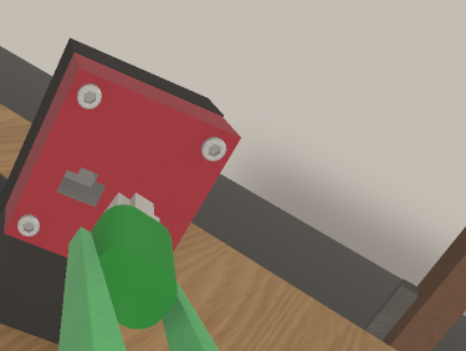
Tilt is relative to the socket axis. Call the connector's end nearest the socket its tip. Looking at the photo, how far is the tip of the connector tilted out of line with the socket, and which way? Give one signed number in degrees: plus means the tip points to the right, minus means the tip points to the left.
7°
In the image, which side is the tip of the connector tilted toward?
Right
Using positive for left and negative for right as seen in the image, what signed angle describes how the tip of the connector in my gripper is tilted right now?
-7°
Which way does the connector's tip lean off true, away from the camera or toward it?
Away
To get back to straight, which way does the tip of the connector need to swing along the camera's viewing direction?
Toward the camera
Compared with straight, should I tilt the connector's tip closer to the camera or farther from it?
Closer to the camera.
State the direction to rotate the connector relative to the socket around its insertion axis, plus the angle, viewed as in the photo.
counterclockwise, 8°
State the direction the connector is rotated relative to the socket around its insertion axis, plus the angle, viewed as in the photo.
clockwise, 8°
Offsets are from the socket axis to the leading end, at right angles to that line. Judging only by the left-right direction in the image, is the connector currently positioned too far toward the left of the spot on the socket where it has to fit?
No
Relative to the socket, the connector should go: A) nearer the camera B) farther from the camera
B
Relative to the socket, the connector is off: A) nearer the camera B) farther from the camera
A
